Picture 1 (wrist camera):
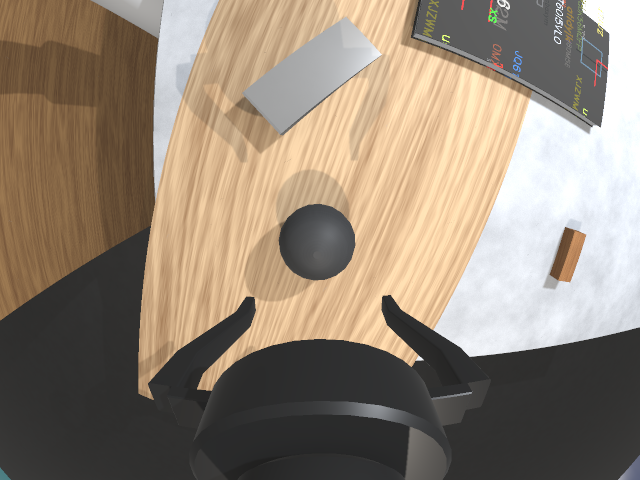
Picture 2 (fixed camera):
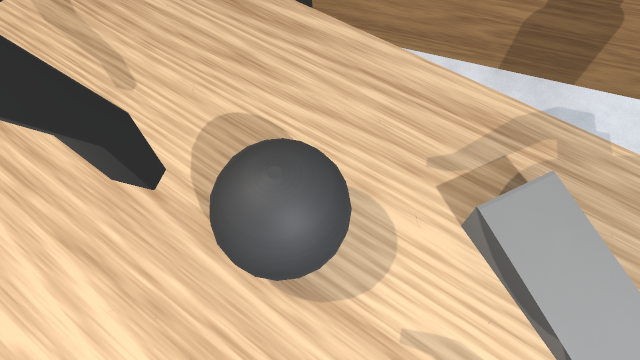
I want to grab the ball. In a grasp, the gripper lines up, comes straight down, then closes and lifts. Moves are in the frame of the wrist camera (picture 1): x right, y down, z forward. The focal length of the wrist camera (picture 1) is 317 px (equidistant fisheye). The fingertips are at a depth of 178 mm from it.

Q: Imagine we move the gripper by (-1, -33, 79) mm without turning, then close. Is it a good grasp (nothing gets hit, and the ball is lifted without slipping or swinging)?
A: Yes
